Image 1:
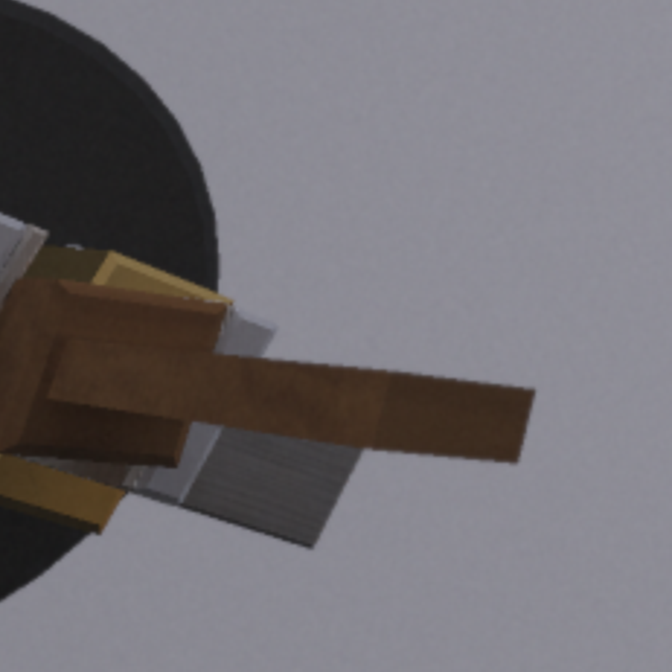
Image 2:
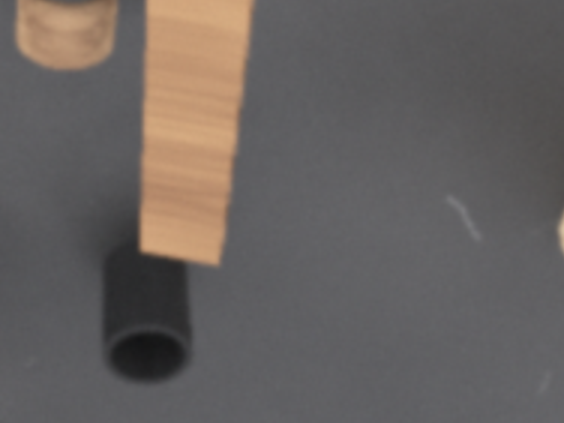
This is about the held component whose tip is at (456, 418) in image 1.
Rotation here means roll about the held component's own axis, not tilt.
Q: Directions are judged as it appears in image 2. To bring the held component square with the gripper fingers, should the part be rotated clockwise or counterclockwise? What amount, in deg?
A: 12.8° counterclockwise
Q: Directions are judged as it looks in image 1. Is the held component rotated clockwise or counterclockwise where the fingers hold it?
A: counterclockwise
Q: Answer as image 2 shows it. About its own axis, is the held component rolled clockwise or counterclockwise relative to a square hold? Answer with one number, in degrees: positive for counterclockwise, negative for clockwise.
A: -12.8
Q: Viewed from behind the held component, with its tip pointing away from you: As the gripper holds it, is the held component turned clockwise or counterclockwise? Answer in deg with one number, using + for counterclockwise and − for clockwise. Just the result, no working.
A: -12.8
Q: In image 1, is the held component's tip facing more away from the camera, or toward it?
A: toward
